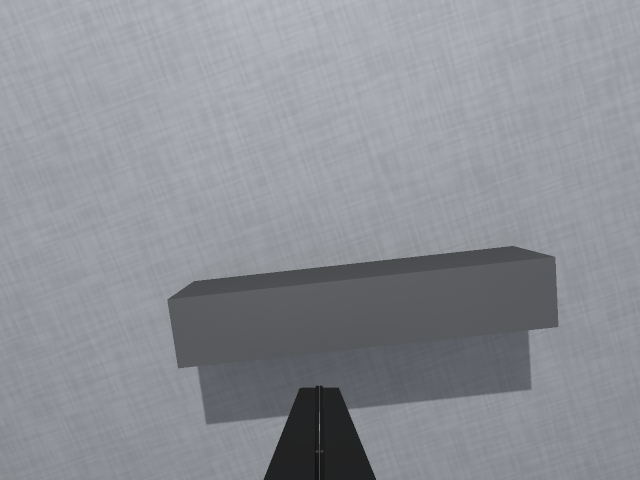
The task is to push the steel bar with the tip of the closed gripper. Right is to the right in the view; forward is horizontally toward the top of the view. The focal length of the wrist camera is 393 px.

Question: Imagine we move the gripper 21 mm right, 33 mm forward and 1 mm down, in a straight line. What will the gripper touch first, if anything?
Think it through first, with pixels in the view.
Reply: Path of the gripper's tip: (319, 402) to (382, 308)
Height above the table: 22 mm to 21 mm
After 17 mm, a finger hits the steel bar at (326, 350).
Answer: The steel bar
